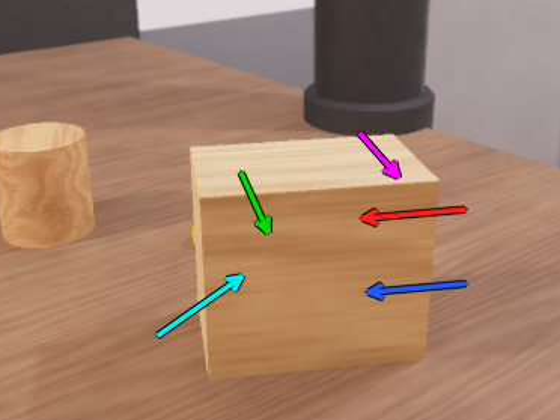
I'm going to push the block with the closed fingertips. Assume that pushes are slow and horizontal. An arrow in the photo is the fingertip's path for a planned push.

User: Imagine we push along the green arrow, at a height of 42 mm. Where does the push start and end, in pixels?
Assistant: From [241, 173] to [267, 231]

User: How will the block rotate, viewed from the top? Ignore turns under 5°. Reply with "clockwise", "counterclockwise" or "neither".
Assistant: counterclockwise
